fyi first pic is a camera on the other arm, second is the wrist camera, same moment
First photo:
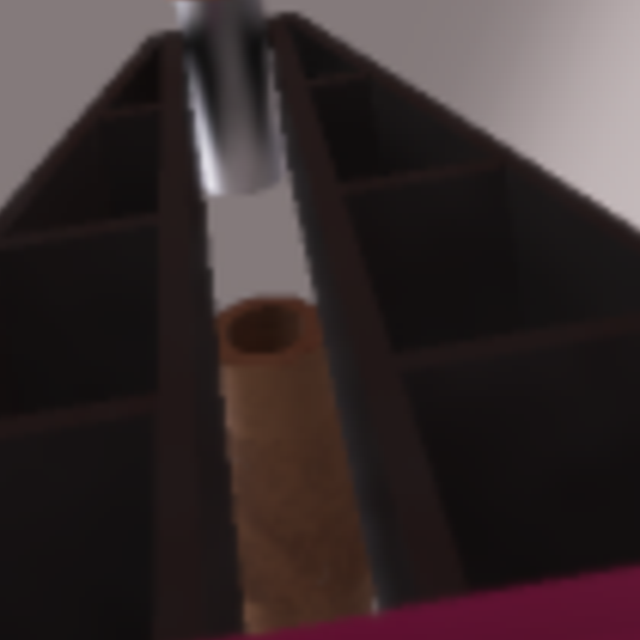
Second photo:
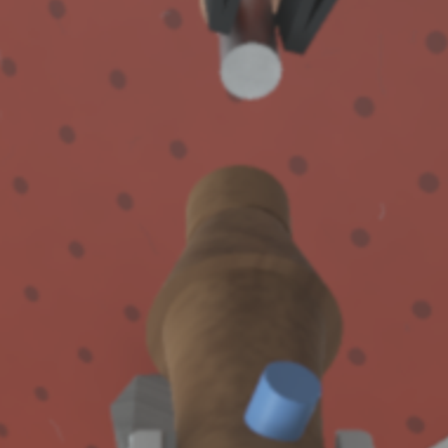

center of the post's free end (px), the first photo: [245, 173]
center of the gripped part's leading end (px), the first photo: [265, 329]
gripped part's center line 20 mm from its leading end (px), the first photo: [284, 465]
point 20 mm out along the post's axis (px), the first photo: [268, 326]
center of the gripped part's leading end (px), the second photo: [237, 208]
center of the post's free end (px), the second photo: [251, 71]
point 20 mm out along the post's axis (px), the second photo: [257, 136]
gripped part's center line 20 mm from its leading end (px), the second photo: [241, 289]
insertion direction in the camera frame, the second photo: [0.00, -0.66, 0.75]
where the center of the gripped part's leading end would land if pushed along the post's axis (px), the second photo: [231, 118]
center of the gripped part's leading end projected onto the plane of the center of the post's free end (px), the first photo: [236, 136]
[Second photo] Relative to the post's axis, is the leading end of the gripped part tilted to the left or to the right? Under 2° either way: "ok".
ok
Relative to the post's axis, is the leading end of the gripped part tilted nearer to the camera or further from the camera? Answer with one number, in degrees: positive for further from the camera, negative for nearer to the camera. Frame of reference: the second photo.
0
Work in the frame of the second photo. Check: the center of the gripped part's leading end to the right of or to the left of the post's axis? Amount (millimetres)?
4 mm left
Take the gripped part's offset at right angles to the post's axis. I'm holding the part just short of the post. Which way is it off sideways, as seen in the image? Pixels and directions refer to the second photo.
Left.
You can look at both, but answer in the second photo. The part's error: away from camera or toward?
Away from the camera.
